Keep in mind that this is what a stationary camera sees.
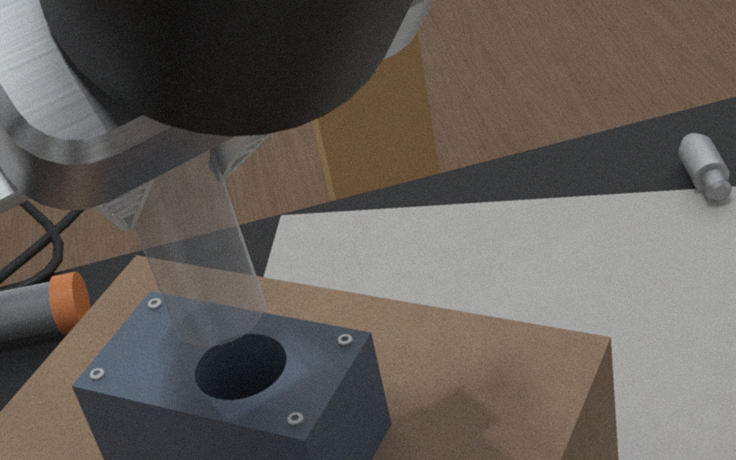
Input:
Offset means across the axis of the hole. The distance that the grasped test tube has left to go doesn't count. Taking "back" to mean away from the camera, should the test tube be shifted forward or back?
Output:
forward
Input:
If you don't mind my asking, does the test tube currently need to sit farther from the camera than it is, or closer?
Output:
closer
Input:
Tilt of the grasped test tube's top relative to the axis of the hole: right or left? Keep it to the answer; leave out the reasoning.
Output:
Left
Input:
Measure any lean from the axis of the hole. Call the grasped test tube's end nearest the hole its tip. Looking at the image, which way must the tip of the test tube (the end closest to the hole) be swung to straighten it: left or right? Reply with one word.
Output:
left
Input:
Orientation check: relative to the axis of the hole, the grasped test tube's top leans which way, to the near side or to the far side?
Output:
Far side
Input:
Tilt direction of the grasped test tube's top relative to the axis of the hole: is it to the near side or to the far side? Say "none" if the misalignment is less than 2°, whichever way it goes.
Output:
Far side
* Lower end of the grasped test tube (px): (221, 319)
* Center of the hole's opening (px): (240, 366)
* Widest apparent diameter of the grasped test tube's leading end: 84 px
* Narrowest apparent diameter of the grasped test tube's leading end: 46 px
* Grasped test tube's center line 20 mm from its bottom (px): (199, 260)
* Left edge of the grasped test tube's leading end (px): (181, 334)
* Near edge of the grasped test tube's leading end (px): (228, 342)
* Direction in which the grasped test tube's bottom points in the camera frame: [0.23, 0.82, 0.52]
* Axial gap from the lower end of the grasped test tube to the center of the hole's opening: 15.6 mm
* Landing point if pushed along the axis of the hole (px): (235, 361)
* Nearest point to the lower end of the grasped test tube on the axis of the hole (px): (227, 324)
